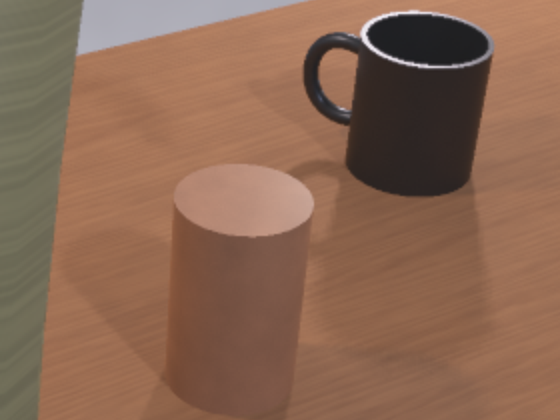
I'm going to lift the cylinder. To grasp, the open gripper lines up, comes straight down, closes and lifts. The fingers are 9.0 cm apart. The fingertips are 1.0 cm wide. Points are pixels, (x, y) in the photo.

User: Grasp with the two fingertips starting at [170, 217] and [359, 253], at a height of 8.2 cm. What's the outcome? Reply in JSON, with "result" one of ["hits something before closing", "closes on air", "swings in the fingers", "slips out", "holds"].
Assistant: {"result": "holds"}
